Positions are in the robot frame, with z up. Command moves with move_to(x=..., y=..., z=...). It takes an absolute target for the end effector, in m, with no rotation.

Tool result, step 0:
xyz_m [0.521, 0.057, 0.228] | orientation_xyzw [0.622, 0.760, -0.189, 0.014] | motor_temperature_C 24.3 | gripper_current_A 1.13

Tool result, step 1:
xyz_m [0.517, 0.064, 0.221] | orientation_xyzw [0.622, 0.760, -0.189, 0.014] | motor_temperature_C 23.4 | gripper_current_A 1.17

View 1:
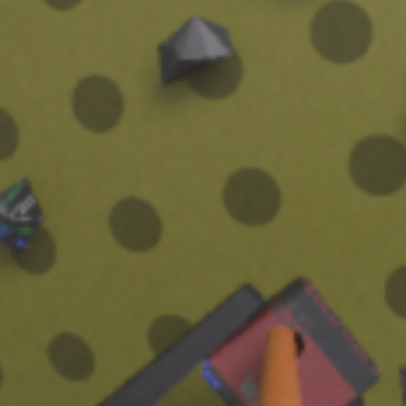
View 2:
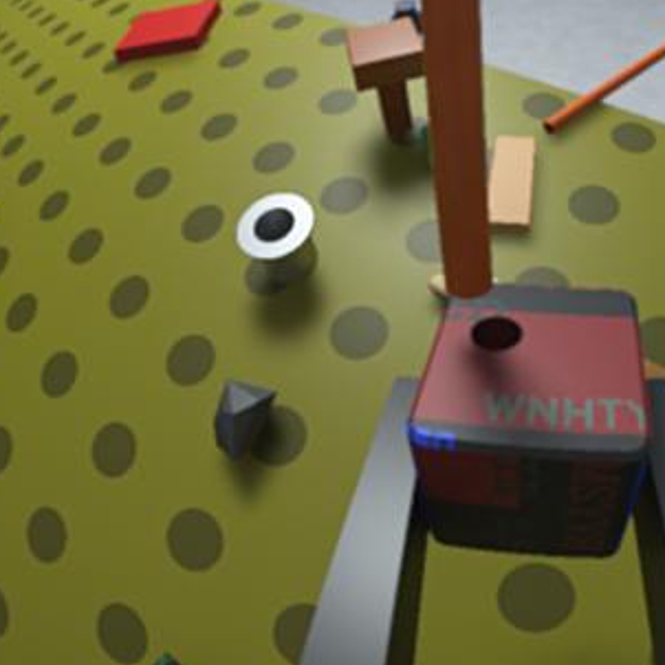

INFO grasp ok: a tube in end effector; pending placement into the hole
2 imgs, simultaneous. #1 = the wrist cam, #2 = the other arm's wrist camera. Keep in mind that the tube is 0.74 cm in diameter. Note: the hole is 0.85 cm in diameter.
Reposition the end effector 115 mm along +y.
move_to(x=0.517, y=0.179, z=0.221)
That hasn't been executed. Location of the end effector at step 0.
[0.521, 0.057, 0.228]
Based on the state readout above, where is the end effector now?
[0.517, 0.064, 0.221]
